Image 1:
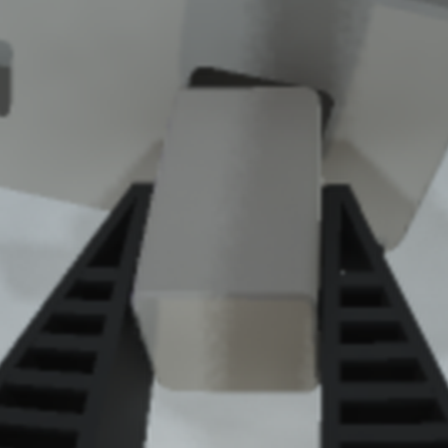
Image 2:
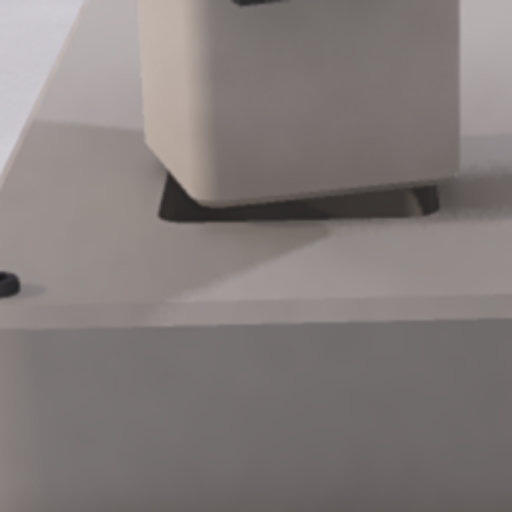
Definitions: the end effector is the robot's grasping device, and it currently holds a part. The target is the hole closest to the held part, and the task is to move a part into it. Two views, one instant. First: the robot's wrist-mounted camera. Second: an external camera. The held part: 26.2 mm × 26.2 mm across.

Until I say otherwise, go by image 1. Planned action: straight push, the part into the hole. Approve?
No. Roll the part 16° clockwise, as seen from its tail end. Then guide it straight in.
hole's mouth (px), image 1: (250, 133)
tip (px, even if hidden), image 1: (250, 140)
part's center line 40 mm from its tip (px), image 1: (233, 314)
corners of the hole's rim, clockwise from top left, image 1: (192, 63), (337, 94), (302, 194), (171, 168)
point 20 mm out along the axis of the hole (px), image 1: (242, 210)
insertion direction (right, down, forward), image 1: [-0.01, -0.62, 0.79]
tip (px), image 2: (298, 162)
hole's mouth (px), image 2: (299, 181)
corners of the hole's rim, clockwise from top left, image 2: (173, 150), (430, 143), (441, 217), (155, 224)
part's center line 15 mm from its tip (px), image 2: (293, 9)
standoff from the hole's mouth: 1.9 mm
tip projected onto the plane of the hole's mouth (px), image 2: (298, 182)
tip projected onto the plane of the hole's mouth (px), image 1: (251, 133)
